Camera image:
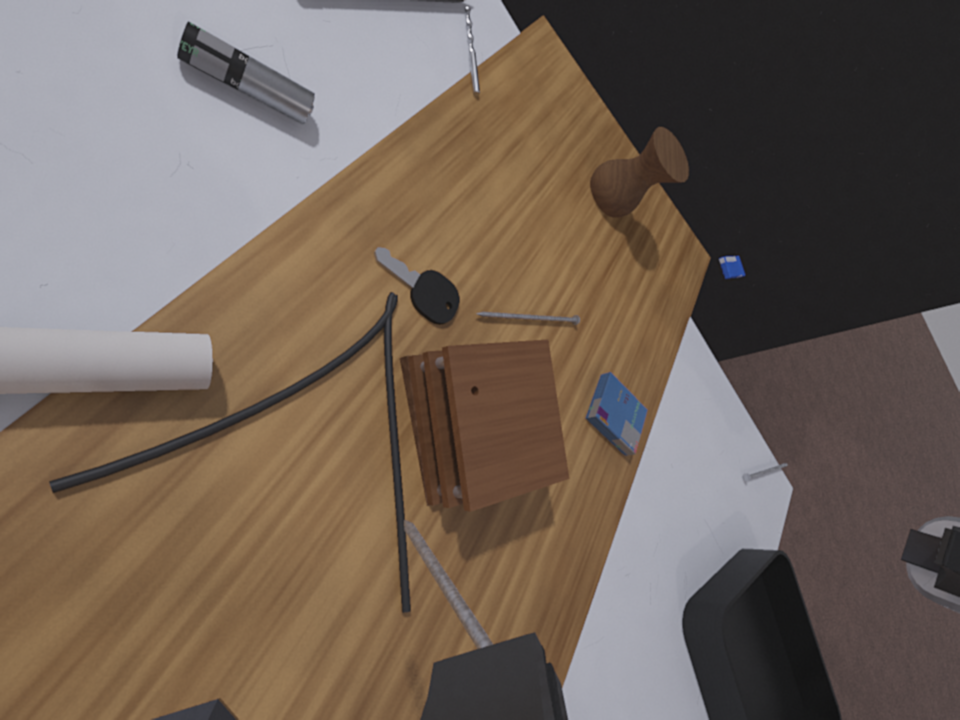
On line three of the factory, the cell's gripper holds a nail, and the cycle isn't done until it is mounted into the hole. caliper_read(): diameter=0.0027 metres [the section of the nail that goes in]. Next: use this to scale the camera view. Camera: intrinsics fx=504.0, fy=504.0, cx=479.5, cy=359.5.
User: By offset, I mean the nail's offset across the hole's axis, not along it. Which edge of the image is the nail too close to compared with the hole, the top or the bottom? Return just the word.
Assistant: bottom
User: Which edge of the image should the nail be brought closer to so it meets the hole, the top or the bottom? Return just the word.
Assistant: top
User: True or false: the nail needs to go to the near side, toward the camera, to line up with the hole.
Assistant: False
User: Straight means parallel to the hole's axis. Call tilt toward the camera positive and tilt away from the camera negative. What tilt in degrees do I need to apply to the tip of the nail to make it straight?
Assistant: +12°
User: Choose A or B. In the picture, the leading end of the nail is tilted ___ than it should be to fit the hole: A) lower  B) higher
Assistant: B
